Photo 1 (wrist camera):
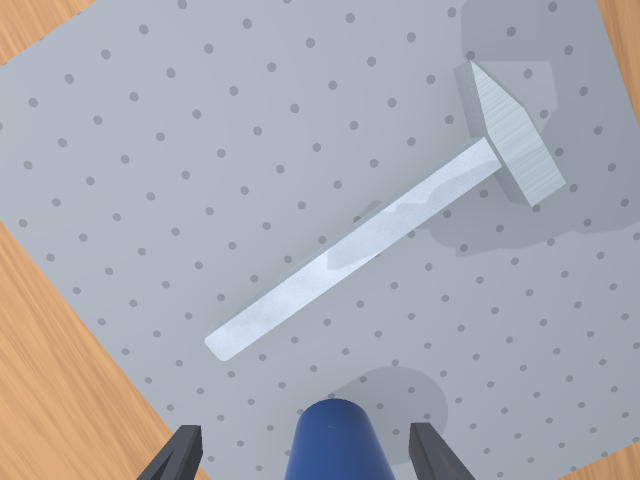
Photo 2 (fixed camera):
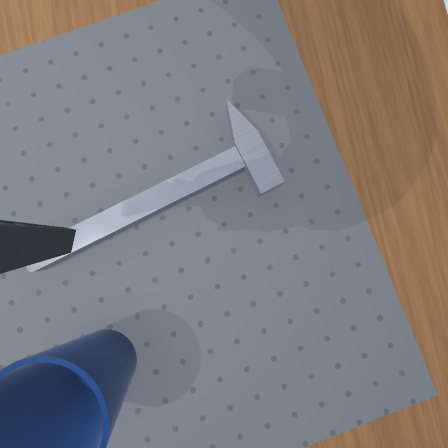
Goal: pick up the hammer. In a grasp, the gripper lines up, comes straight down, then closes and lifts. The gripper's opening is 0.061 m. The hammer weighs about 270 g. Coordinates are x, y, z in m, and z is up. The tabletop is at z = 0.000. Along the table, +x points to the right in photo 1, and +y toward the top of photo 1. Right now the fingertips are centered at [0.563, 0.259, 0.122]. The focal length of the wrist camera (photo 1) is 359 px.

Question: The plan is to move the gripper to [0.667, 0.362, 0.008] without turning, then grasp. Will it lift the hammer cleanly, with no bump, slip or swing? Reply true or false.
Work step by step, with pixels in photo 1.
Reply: Open fingertips: [442, 113] and [552, 115]
Their height above the table: 0.008 m
Way in: clear.
The fingers overlap it by 0.013 m from their tips.
Width at the pads: 0.026 m
Once gripped, the pads press on it about 15° from head-on.
Weight: about 270 g
Center of mass: [484, 159], 0.025 m horizontally from the middle of where it's gripped
The pads can hold that.
Answer: true

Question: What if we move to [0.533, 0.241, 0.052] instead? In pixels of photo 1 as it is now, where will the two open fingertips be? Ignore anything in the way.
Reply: [184, 362] and [309, 361]

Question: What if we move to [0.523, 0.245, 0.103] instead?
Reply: [104, 435] and [280, 433]

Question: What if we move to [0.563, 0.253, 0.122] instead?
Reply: [203, 457] and [408, 454]

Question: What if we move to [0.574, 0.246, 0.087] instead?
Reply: [258, 398] and [411, 397]
